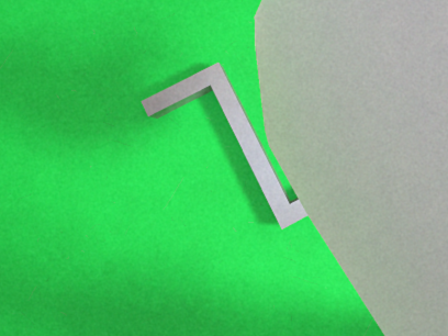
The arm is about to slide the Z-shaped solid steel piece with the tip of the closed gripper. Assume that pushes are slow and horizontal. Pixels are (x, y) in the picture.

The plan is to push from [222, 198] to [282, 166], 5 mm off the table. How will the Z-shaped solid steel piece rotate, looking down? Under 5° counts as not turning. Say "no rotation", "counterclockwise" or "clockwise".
counterclockwise
